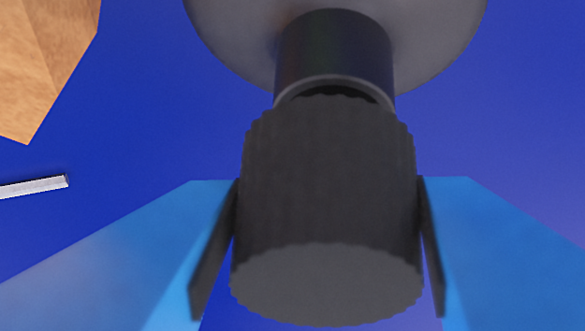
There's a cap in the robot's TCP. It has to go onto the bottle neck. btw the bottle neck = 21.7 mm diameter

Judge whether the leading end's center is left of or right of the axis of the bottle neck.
left
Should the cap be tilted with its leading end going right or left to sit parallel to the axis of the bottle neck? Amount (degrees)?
0°
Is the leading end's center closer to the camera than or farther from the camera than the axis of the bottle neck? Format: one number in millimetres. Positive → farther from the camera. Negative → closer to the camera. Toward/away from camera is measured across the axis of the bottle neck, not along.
-4.8
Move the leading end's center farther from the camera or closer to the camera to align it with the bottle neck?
farther
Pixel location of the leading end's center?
(329, 152)
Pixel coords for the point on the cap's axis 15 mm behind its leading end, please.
(328, 232)
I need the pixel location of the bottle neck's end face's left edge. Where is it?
(274, 118)
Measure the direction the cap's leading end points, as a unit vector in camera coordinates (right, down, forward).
[-0.02, -0.85, 0.52]
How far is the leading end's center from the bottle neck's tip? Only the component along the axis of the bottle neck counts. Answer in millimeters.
10.8 mm
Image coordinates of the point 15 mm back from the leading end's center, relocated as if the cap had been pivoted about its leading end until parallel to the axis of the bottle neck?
(328, 232)
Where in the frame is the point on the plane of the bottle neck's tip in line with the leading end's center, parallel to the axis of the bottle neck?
(330, 101)
